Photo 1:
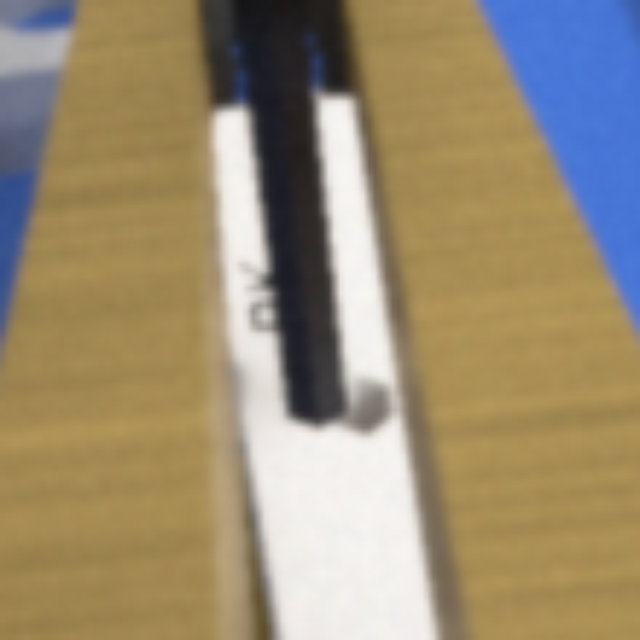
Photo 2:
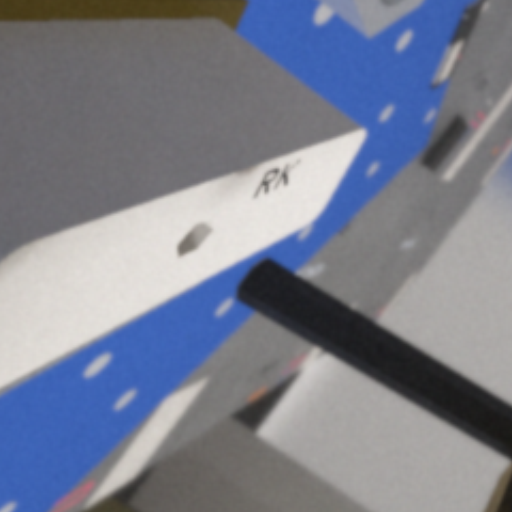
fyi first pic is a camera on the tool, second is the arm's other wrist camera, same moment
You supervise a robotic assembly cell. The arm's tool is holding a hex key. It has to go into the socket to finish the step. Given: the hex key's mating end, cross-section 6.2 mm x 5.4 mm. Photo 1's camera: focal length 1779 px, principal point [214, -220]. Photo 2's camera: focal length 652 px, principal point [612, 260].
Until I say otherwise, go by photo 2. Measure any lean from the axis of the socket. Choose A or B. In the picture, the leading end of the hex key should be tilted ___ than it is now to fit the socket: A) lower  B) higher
B
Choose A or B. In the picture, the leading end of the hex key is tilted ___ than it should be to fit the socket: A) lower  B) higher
A
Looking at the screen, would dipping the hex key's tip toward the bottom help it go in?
No
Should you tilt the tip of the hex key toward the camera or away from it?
away
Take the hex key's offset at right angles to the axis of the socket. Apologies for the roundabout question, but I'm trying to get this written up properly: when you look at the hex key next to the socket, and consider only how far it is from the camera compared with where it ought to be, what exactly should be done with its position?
Move it farther from the camera
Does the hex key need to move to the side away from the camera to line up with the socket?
Yes
